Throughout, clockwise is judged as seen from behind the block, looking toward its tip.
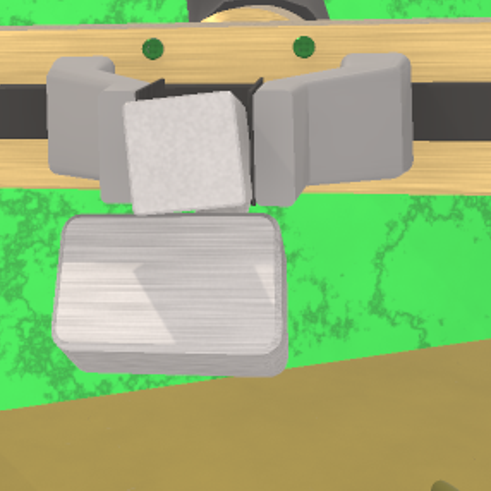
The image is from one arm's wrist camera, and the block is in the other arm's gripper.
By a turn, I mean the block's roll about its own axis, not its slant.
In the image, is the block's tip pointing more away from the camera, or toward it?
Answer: Toward
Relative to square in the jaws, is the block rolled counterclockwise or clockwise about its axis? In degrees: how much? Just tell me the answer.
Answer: 6° clockwise
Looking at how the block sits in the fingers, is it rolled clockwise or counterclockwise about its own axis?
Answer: Clockwise
